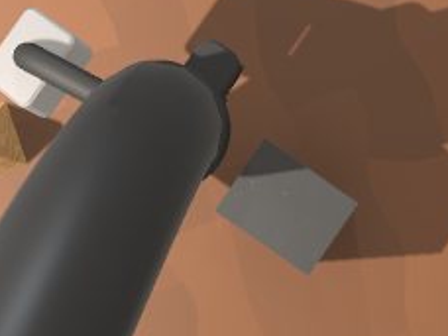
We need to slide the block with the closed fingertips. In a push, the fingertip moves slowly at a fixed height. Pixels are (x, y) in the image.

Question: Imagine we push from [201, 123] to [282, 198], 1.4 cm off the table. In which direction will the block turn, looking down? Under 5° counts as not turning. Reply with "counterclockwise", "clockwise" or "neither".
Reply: neither
